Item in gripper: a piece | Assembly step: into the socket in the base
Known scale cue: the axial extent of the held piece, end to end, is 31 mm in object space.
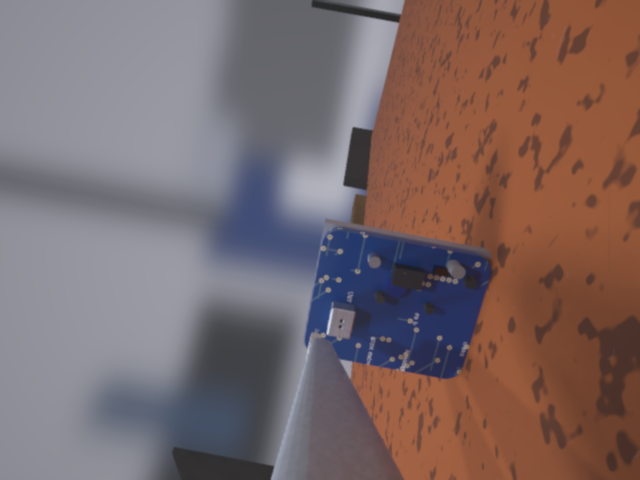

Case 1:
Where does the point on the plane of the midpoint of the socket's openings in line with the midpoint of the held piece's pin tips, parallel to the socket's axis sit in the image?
(317, 320)
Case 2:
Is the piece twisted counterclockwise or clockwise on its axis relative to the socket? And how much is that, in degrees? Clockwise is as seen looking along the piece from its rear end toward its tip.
Hard to tell from this view: somewhere between 6° clockwise and 22° counterclockwise. A closer look or another angle would help.
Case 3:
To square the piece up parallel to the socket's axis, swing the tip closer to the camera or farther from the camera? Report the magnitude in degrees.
Can't tell exactly from this view: somewhere between 6° closer and 32° farther. I'd look again from closer, or from another side.
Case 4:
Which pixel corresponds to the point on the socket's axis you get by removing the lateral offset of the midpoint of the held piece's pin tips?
(341, 336)
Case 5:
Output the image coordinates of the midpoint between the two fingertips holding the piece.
(314, 363)
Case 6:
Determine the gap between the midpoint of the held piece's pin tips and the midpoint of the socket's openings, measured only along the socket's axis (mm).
10.1 mm
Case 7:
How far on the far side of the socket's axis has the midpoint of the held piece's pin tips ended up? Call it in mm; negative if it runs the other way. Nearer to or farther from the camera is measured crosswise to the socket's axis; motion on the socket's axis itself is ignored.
-0.7
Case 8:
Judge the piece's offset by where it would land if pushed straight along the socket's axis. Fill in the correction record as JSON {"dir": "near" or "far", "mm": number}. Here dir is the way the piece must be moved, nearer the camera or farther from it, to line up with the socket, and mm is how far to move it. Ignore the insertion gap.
{"dir": "far", "mm": 0.7}
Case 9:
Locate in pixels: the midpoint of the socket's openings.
(341, 324)
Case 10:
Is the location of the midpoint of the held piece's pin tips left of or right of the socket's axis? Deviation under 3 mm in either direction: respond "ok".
left
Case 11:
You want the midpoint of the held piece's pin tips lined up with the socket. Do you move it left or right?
right
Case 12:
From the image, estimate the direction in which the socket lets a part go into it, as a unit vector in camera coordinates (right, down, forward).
[0.05, -0.25, 0.97]
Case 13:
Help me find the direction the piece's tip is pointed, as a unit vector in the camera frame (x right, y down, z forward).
[0.06, -0.26, 0.96]
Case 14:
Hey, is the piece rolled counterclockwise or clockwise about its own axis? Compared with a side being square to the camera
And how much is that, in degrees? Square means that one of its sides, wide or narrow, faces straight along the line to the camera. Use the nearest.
Unclear from this view: somewhere between 23° clockwise and 5° counterclockwise. I'd look again from closer, or from another side.
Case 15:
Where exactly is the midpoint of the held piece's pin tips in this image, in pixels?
(316, 332)
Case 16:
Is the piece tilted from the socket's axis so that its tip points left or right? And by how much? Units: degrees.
Can't tell exactly from this view: somewhere between 29° left and 6° right. A closer look or another angle would help.
